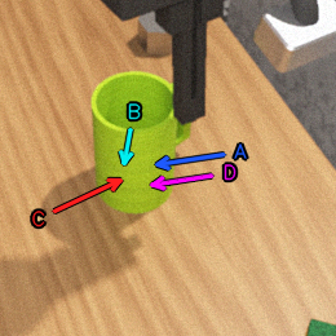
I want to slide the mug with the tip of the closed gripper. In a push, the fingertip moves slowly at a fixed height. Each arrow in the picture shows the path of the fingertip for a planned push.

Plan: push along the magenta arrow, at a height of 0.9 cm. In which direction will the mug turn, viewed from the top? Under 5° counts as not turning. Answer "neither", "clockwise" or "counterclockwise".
clockwise

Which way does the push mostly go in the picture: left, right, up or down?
left

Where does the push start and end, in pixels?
From [211, 175] to [152, 184]
